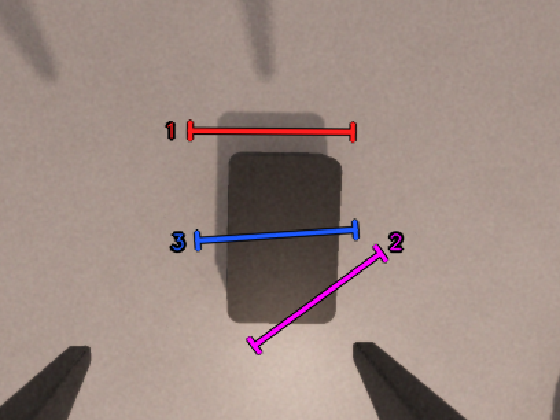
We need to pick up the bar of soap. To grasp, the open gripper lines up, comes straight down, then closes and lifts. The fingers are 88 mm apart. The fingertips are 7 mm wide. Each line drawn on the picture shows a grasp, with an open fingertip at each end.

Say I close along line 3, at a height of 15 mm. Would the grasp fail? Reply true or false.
false
